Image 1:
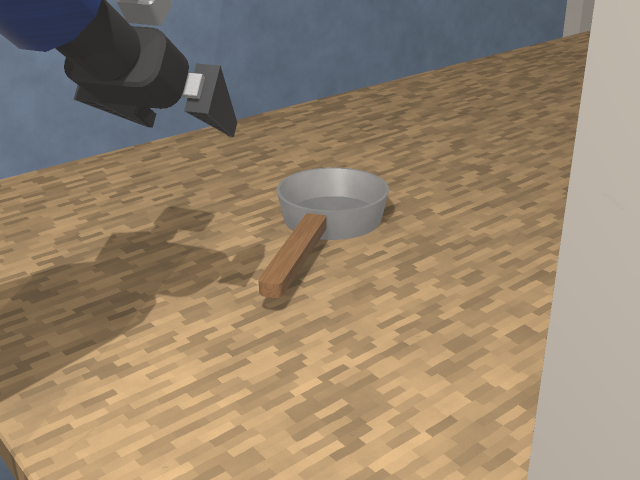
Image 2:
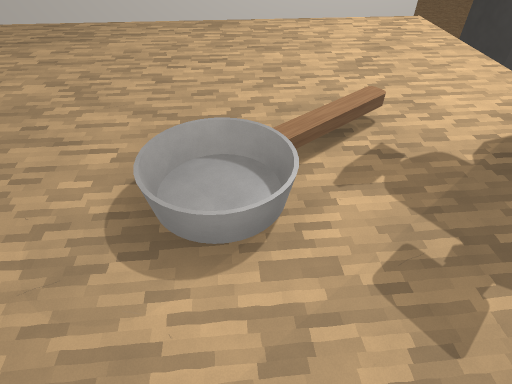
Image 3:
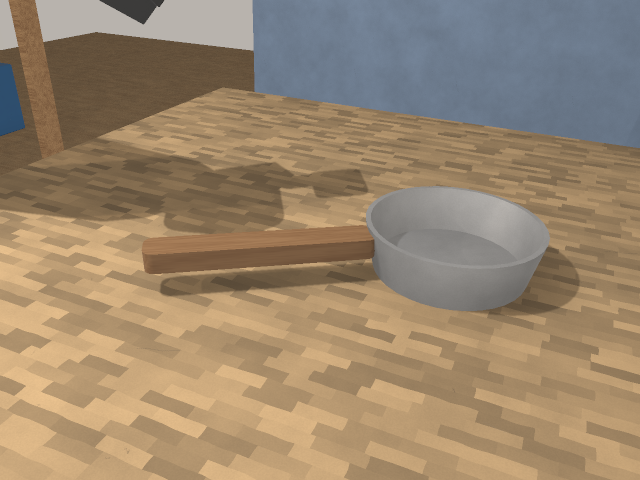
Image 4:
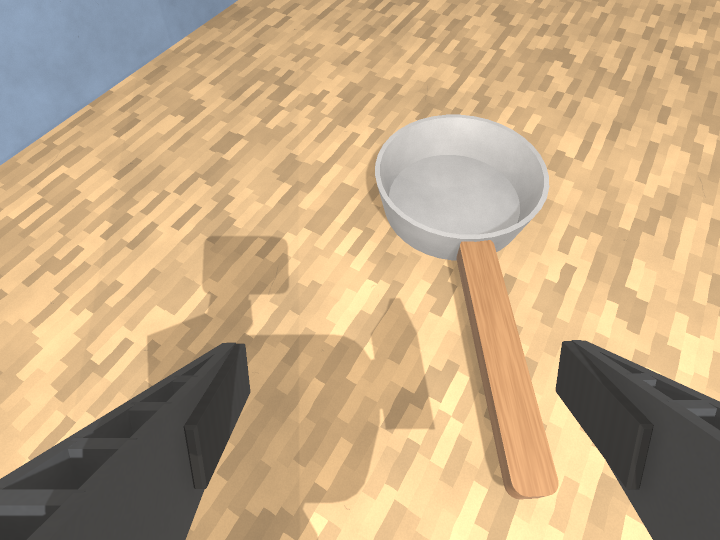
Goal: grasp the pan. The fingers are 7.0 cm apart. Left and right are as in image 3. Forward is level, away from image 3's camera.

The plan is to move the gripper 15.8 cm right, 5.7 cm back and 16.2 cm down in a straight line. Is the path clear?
No.
